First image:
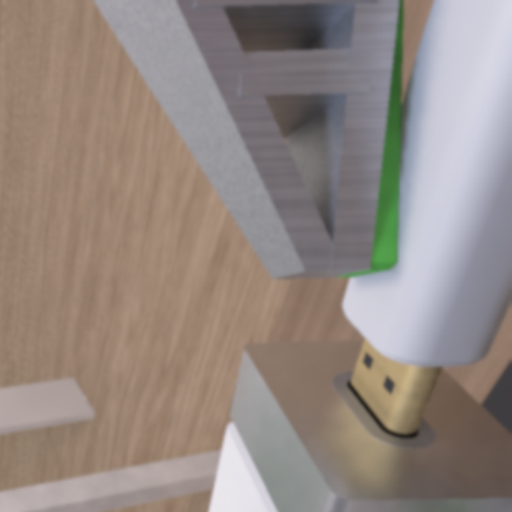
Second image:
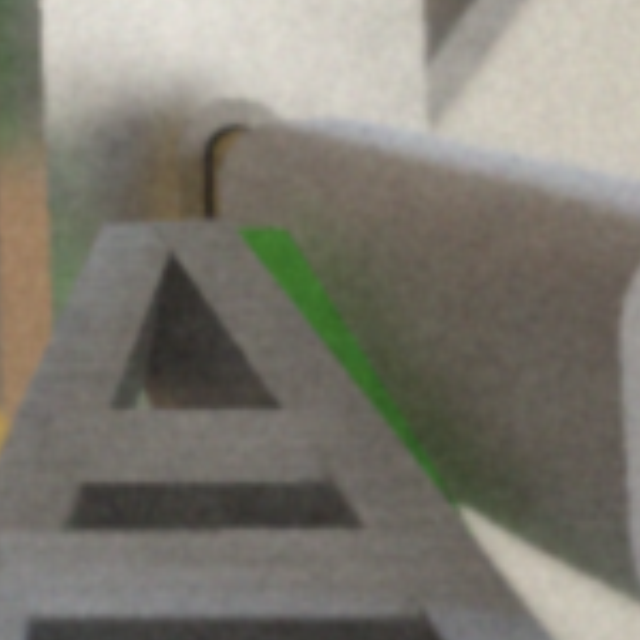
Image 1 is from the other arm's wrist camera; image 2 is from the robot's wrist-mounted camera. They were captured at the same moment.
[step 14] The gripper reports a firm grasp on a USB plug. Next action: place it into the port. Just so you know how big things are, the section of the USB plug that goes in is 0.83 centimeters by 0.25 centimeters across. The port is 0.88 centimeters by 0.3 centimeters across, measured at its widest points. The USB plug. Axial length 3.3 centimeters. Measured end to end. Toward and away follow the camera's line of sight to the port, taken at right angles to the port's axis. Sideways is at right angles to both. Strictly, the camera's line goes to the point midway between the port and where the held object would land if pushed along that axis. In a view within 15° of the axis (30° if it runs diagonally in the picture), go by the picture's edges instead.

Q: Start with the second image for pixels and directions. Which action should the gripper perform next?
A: It's lined up and straight, so push it straight in.
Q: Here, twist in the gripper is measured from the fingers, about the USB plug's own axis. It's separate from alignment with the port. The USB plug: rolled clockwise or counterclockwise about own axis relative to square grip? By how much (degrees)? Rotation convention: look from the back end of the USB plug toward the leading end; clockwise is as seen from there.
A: 0°
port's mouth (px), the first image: [381, 407]
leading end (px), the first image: [381, 405]
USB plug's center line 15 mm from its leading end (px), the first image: [444, 233]
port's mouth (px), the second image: [239, 224]
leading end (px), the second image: [241, 225]
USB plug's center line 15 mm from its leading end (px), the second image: [418, 294]
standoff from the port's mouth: 0 mm
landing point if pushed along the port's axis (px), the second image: [239, 224]
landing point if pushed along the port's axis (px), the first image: [381, 407]
